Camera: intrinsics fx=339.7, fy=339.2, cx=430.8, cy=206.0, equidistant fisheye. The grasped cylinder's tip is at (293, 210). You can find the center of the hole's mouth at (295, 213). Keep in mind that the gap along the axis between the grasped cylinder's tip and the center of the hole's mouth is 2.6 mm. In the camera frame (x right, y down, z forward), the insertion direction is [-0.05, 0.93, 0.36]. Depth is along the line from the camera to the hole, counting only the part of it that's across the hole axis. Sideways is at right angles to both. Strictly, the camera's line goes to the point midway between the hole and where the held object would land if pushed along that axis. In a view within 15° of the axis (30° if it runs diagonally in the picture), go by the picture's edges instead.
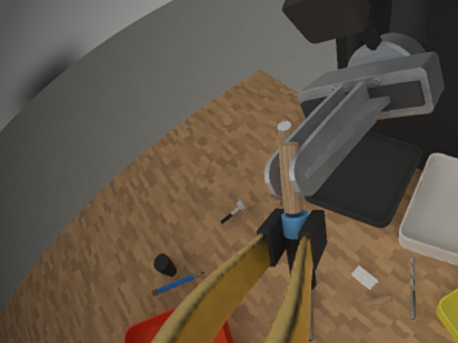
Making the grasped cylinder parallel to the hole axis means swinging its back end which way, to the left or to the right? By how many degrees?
0°

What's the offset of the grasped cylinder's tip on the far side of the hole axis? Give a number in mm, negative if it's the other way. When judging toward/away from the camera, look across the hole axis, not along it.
-2.2
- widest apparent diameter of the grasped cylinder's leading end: 16 px
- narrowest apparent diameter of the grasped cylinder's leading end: 6 px
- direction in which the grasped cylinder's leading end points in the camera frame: [-0.05, 0.93, 0.36]
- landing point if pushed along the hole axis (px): (294, 215)
